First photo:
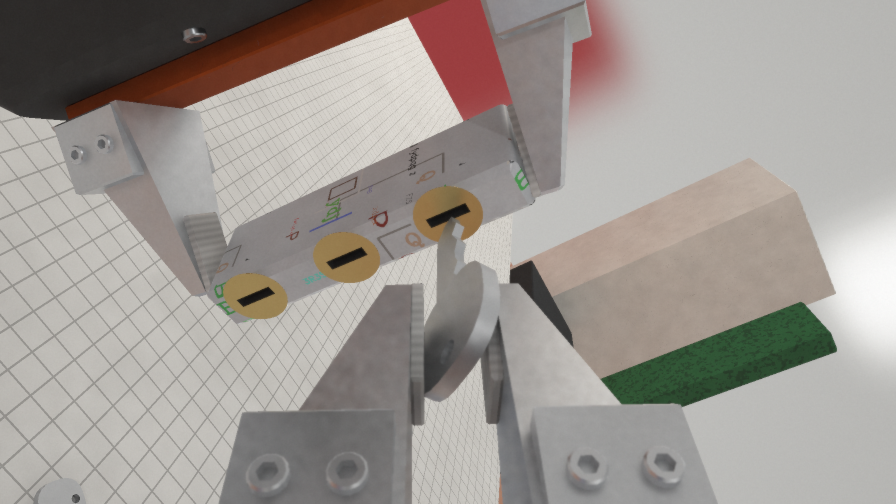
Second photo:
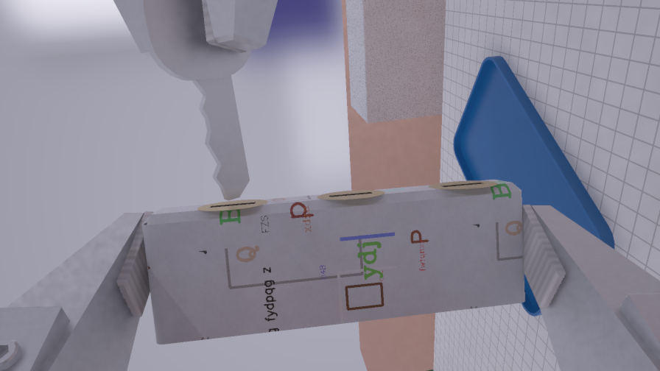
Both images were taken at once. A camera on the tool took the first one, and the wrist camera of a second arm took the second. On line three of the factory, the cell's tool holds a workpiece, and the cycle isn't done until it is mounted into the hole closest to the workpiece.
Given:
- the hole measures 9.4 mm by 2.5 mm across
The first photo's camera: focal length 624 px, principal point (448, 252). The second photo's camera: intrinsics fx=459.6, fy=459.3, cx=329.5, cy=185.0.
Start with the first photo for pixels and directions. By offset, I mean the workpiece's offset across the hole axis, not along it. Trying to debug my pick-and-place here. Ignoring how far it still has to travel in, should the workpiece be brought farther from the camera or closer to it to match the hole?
Closer
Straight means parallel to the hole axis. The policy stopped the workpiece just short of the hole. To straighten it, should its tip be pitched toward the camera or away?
Its tip should be pitched toward the camera.
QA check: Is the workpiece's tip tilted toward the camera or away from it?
The tip is tilted 9° away from the camera.
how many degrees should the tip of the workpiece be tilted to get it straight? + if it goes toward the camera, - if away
+9°
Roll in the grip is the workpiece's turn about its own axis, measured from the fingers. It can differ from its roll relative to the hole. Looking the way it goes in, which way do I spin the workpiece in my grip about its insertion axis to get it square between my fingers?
Counterclockwise
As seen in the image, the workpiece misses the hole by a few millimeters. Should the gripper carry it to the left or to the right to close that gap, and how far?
To the left, 1 mm
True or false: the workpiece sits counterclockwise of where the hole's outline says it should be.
True.
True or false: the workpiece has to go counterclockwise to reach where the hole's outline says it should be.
False.
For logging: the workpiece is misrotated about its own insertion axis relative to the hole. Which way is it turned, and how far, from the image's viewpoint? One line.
counterclockwise 32 degrees
